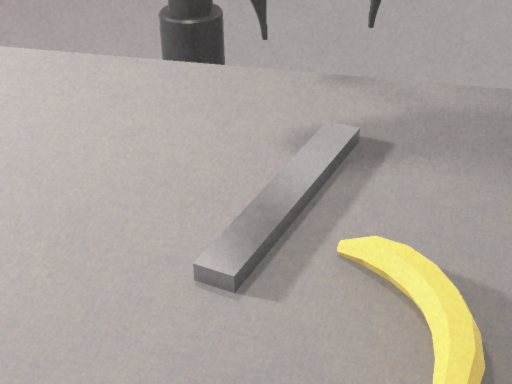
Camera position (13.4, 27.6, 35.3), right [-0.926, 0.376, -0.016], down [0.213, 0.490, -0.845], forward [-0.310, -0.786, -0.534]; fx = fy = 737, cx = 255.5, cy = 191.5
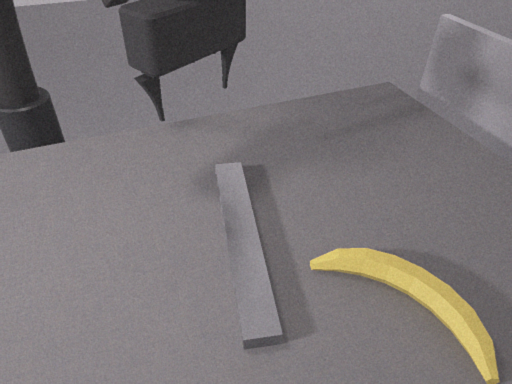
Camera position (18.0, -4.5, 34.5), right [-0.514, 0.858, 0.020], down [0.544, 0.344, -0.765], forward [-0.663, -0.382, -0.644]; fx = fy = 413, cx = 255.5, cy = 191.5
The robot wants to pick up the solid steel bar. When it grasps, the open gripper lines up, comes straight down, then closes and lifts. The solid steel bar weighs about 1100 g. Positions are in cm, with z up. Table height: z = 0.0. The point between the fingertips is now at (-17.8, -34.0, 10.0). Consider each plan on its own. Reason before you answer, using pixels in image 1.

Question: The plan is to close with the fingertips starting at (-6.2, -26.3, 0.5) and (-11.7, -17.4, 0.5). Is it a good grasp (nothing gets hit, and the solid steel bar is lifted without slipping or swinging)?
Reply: Open fingertips: (238, 178) and (338, 215)
Their height above the table: 0.5 cm
Way in: clear.
The fingers overlap it by 1.1 cm from their tips.
Width at the pads: 3.5 cm
Once gripped, the pads press on it about 10° from head-on.
Weight: about 1100 g
Center of mass: (288, 193), 0.1 cm horizontally from the middle of where it's gripped
The pads can hold that.
Answer: Yes.

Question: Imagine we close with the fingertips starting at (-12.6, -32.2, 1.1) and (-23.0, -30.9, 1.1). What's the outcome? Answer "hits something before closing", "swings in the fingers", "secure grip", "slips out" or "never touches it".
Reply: Open fingertips: (277, 132) and (375, 118)
Their height above the table: 1.1 cm
Way in: clear.
The fingers overlap it by 0.5 cm from their tips.
They meet a corner or a slope.
That's too steep for friction to hold.
Answer: slips out

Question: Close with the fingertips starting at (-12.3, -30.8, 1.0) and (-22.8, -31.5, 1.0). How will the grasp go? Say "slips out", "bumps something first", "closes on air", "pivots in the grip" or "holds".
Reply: Open fingertips: (280, 140) and (370, 117)
Their height above the table: 1.0 cm
Way in: clear.
The fingers overlap it by 0.6 cm from their tips.
They meet a corner or a slope.
That's too steep for friction to hold.
Answer: slips out

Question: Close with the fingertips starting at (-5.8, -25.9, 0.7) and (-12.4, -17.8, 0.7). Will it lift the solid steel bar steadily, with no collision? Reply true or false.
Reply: Open fingertips: (235, 179) and (343, 209)
Their height above the table: 0.7 cm
Way in: clear.
The fingers overlap it by 0.9 cm from their tips.
Width at the pads: 3.4 cm
Once gripped, the pads press on it head-on.
Weight: about 1100 g
Center of mass: (288, 193), 0.1 cm horizontally from the middle of where it's gripped
The pads can hold that.
Answer: true

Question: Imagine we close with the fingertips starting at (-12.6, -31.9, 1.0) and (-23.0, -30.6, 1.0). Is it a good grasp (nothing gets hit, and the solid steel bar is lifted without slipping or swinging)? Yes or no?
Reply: Open fingertips: (278, 134) and (376, 120)
Their height above the table: 1.0 cm
Way in: clear.
The fingers overlap it by 0.6 cm from their tips.
They meet a corner or a slope.
That's too steep for friction to hold.
Answer: No
